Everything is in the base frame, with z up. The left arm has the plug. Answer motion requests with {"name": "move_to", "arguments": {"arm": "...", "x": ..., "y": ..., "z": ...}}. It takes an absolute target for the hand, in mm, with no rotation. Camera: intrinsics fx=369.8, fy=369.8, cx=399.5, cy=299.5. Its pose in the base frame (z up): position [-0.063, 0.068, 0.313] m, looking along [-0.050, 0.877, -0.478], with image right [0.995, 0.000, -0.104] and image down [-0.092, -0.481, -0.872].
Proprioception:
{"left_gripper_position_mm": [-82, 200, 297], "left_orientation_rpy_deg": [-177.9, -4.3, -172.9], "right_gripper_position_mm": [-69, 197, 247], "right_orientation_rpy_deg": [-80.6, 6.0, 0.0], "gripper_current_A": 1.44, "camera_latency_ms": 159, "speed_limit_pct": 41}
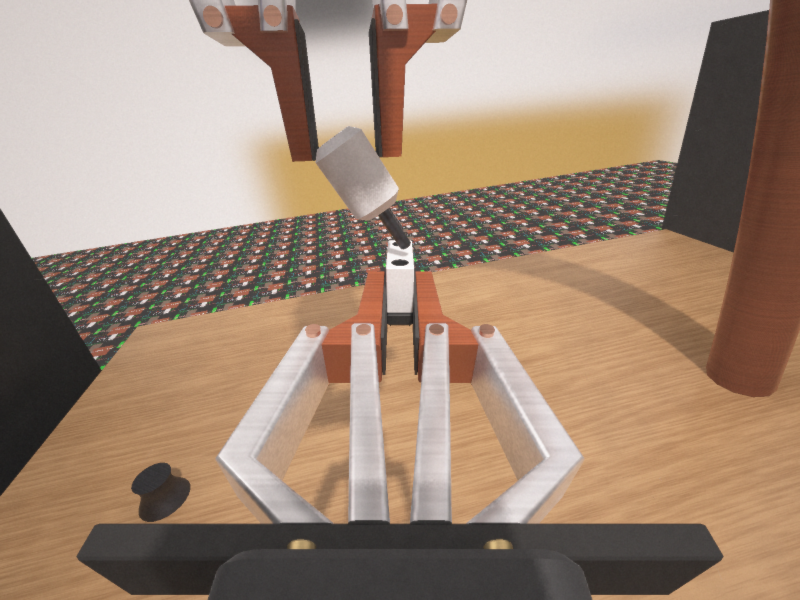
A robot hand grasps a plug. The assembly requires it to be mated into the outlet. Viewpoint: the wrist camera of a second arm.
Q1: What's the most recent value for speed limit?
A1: 41%
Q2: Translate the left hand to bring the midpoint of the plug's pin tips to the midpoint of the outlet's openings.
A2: {"name": "move_to", "arguments": {"arm": "left", "x": -83, "y": 195, "z": 294}}
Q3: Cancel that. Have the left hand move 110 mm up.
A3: {"name": "move_to", "arguments": {"arm": "left", "x": -82, "y": 200, "z": 407}}
